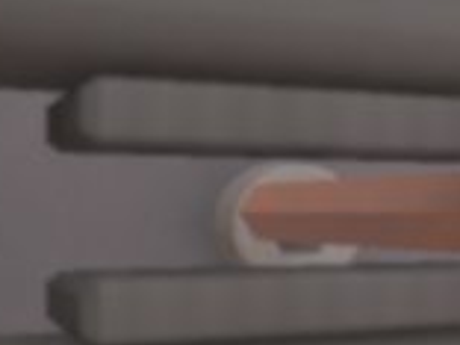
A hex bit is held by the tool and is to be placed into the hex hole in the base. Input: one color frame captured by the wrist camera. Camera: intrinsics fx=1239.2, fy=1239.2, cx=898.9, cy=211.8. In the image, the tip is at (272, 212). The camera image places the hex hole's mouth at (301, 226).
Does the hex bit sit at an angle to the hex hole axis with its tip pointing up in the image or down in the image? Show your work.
Tip at (272, 212)
30 mm back along its center line: (389, 212)
If it were straight, that would be at (389, 233)
The difference has a component of 20.7 px up in the image
At about 14.4 px/mm, that's 20.7 / 14.4 = 1.4 mm
Its tail end leans asin(1.4 / 30) = 3° that way, so its tip points down in the image
So: down
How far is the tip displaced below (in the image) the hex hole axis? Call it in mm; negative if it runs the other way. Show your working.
Tip at (272, 212), hex hole at (301, 226)
Gap along the axis ≈ 7.7 mm
Pushed straight in, it lands at (249, 208)
Its miss has a component of 20.3 px up in the image
Scale that way ≈ 10.68 px/mm
Offset = 20.3 / 10.68 = 1.9 mm
So: -1.9
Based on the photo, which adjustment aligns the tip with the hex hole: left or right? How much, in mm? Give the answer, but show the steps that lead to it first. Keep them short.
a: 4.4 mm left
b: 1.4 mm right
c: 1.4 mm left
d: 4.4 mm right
Tip at (272, 212), hex hole at (301, 226)
Gap along the axis ≈ 7.7 mm
Pushed straight in, it lands at (249, 208)
Its miss has a component of 51.5 px left
Scale that way ≈ 11.61 px/mm
Offset = 51.5 / 11.61 = 4.4 mm
So: d
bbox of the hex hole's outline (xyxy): [268, 197, 334, 255]
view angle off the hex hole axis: 15 degrees
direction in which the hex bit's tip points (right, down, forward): [-0.65, 0.00, 0.76]
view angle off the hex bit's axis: 14 degrees
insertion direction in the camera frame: [-0.65, -0.05, 0.76]
